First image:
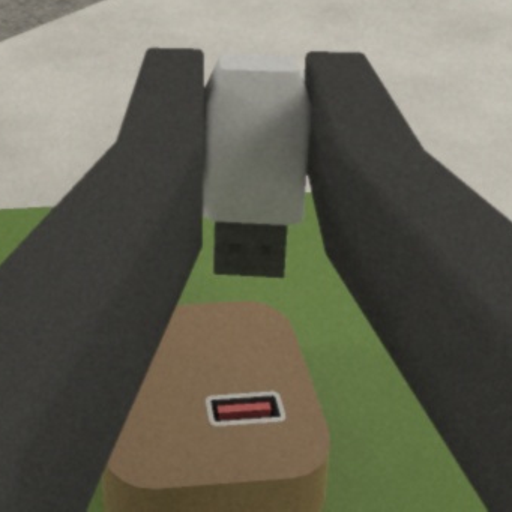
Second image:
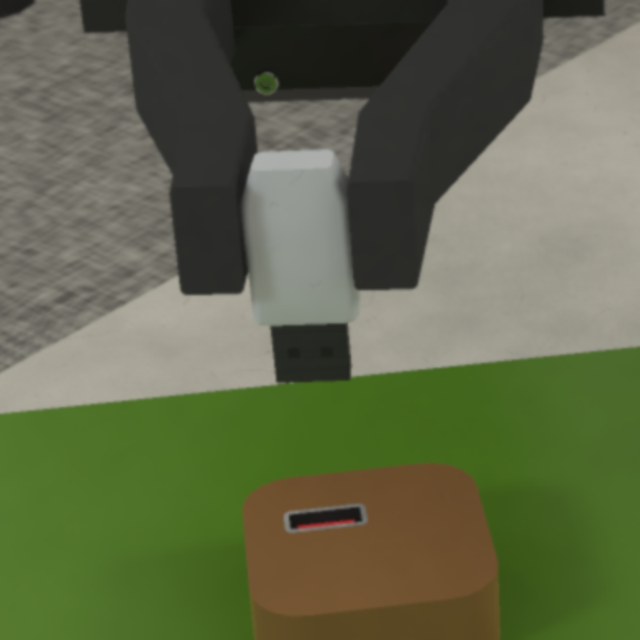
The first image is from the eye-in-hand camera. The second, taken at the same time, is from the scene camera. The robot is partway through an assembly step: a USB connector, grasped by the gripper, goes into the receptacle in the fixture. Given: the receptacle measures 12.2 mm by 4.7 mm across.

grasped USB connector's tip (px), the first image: x=248, y=268
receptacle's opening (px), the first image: x=245, y=408
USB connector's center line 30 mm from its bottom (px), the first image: x=255, y=111
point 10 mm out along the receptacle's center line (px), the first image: x=247, y=365
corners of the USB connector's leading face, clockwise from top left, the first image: x=213, y=258, x=281, y=262, x=284, y=279, x=213, y=275
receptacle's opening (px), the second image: x=325, y=518
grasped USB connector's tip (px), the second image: x=314, y=375
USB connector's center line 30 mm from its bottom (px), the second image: x=297, y=210
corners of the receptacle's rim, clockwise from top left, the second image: x=288, y=514, x=360, y=506, x=362, y=521, x=290, y=530
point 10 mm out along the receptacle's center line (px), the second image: x=321, y=468
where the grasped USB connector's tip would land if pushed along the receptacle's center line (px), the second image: x=326, y=525
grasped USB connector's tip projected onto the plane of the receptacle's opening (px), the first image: x=242, y=397
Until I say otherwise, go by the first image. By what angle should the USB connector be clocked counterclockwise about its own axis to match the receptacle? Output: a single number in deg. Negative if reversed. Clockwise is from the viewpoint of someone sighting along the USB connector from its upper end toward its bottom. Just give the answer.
9
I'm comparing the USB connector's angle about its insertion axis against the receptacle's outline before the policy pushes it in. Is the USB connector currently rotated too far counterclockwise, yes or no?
No.
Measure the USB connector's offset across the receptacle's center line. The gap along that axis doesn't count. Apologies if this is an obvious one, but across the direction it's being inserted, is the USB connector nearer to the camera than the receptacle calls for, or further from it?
further
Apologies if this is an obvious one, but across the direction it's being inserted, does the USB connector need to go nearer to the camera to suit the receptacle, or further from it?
nearer
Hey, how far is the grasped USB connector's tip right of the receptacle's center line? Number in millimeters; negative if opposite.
-0.5
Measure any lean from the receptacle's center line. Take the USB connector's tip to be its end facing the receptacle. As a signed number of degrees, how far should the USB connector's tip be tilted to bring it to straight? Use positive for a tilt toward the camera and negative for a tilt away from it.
-2°
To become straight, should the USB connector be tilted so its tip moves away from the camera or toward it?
It should be tilted so its tip moves away from the camera.
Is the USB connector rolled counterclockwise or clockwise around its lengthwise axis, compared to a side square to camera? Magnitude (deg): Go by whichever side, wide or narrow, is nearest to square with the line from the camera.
counterclockwise, 5°
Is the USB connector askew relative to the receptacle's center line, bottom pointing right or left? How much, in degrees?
0°
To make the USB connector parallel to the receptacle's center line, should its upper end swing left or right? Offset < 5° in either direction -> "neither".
neither
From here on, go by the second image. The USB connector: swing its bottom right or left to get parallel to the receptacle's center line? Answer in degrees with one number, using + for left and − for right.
1
